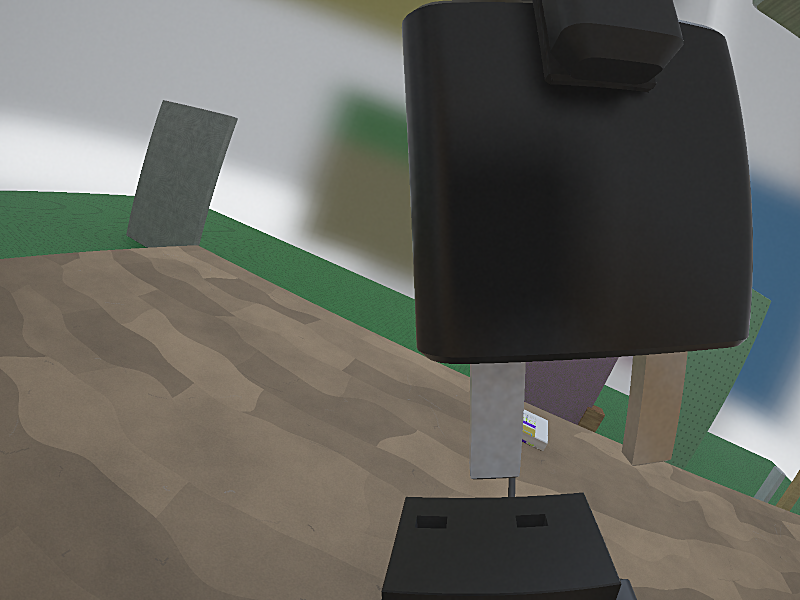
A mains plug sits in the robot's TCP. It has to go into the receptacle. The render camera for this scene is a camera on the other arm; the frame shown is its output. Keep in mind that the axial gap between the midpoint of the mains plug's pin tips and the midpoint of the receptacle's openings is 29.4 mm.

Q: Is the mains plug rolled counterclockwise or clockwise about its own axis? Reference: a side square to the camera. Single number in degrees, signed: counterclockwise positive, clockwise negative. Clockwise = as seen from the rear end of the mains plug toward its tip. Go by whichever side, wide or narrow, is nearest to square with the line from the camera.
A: 19
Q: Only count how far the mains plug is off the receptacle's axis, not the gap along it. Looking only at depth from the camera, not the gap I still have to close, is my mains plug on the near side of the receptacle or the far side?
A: It's on the near side.
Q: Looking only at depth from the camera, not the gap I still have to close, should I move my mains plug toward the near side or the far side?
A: Toward the far side.
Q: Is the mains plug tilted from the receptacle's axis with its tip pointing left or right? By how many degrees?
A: 0°
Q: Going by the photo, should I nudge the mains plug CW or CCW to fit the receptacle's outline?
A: Nudge it 2° CW.
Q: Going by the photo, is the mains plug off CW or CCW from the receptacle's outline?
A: It's off 2° CCW.
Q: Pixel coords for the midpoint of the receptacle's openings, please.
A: [481, 522]
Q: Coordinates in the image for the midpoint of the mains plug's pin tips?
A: [573, 467]
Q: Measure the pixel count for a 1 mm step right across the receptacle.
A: 4.6
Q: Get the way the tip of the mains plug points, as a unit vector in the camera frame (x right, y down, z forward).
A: [0.04, 0.99, 0.13]
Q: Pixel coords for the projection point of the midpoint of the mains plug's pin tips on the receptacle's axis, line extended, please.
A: [486, 400]
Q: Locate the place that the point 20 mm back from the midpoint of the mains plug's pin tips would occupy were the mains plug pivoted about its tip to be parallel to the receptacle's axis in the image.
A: [585, 321]
